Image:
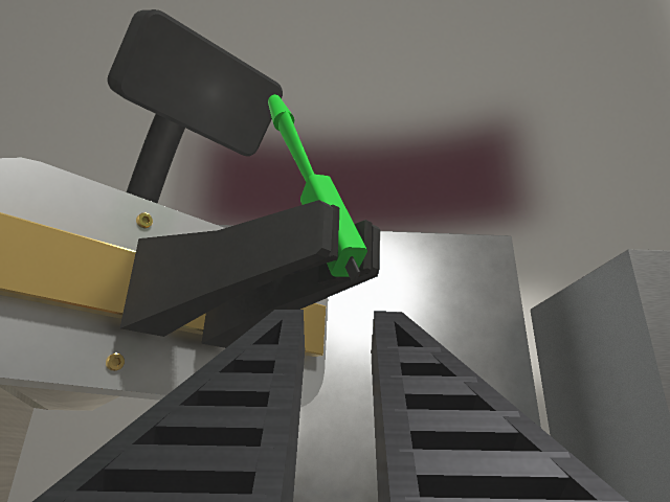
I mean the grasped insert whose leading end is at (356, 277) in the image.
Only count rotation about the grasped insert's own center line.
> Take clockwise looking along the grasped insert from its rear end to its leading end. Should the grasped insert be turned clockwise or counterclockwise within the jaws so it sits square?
Counterclockwise
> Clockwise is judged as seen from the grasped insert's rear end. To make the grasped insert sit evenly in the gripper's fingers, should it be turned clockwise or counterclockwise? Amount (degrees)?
Counterclockwise, 19 deg
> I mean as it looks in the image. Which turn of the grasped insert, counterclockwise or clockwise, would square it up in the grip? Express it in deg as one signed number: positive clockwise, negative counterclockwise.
19
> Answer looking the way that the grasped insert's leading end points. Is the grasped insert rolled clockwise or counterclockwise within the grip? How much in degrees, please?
Clockwise, 19 deg
